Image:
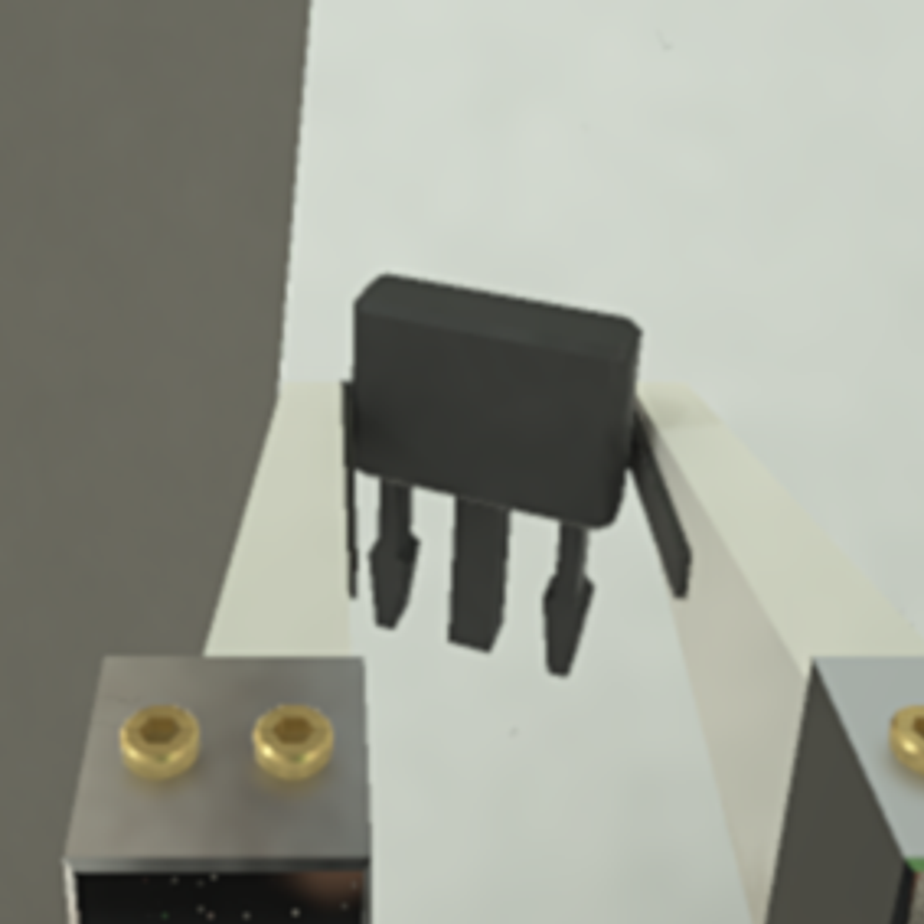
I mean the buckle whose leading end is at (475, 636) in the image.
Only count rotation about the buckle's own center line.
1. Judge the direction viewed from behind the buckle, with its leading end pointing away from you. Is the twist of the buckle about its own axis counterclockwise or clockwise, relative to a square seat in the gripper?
Clockwise
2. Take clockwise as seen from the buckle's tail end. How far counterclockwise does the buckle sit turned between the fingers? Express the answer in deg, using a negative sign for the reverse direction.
-22
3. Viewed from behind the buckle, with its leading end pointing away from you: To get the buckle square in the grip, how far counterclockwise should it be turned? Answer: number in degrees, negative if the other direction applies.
22
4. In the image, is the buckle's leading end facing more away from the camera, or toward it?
Away
